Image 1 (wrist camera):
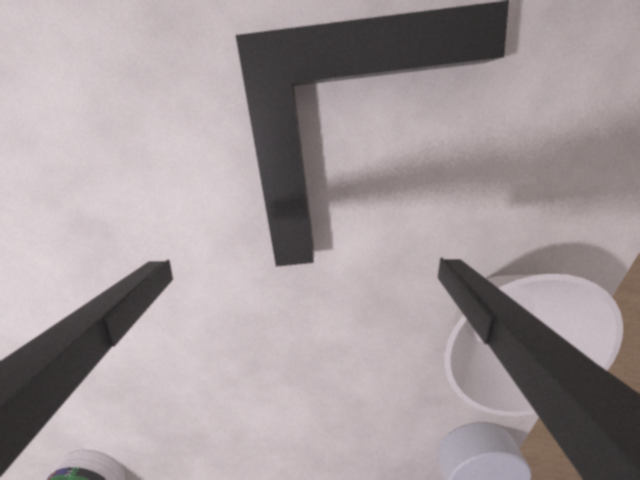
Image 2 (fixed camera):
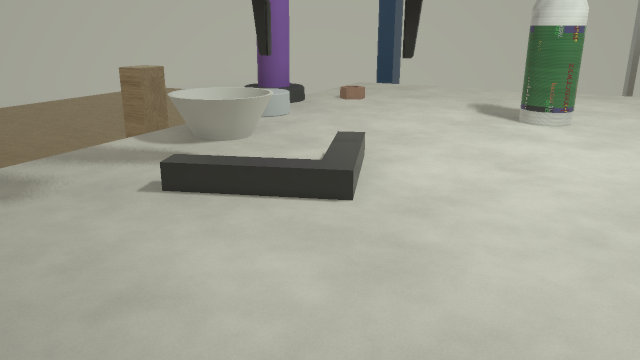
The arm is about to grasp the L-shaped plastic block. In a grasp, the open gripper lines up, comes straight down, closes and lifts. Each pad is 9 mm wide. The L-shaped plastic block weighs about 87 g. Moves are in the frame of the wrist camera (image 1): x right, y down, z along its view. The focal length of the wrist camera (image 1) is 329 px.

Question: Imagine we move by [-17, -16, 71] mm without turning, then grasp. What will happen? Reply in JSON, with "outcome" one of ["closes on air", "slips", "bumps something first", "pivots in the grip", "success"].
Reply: {"outcome": "success"}

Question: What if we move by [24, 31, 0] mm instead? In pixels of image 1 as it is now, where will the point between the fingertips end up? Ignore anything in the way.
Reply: [366, 349]

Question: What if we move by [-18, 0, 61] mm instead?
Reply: [278, 259]
